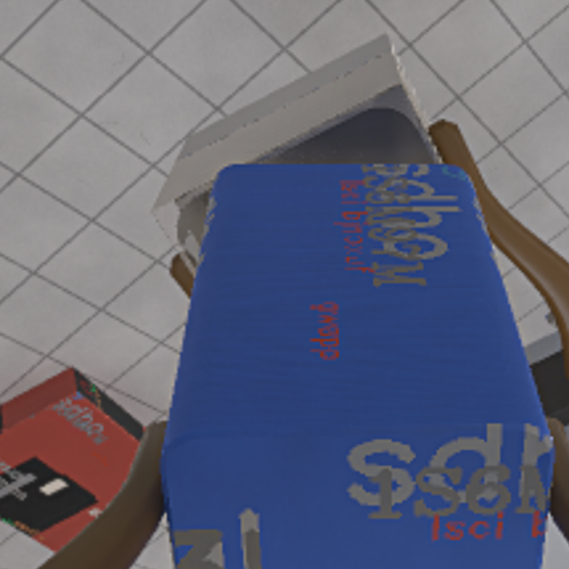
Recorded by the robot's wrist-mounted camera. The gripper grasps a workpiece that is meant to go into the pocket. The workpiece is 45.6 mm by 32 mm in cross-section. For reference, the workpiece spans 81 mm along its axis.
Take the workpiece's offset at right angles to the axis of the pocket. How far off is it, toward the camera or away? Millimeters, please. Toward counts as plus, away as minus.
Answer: +4.1 mm
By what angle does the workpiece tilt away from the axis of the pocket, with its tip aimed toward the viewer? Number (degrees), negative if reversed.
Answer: 7
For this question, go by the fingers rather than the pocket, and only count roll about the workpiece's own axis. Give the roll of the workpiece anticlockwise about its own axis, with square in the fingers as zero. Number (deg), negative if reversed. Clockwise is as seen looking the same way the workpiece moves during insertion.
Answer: 0
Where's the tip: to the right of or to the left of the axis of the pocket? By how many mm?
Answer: right, 3.5 mm
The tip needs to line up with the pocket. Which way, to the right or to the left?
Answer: left
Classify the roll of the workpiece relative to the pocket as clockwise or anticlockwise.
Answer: clockwise
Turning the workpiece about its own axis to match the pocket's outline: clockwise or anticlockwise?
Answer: anticlockwise
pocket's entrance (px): (326, 239)
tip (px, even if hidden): (345, 247)
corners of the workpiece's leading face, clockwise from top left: (213, 165), (471, 166), (462, 319), (226, 322)
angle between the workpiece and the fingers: 9°
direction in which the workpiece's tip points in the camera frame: [-0.12, -0.56, 0.82]
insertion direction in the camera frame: [-0.11, -0.46, 0.88]
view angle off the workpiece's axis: 26°
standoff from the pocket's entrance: 17.1 mm
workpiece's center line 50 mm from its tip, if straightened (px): (349, 360)
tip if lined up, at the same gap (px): (326, 268)
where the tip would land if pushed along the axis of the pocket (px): (344, 219)
